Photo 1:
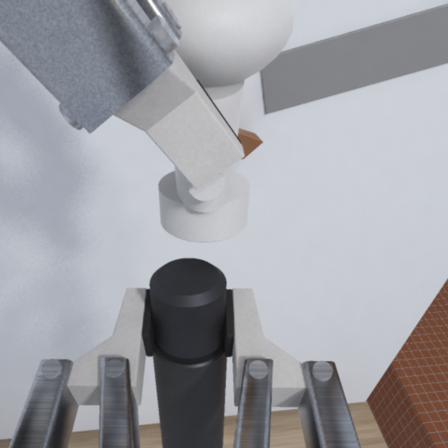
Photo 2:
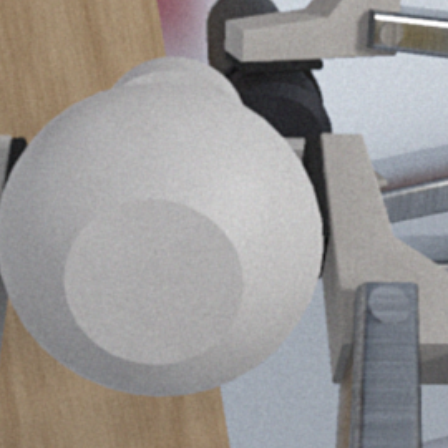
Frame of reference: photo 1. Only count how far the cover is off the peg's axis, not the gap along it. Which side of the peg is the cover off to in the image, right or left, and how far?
Right, 4 mm
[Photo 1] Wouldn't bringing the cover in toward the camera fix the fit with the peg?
Yes
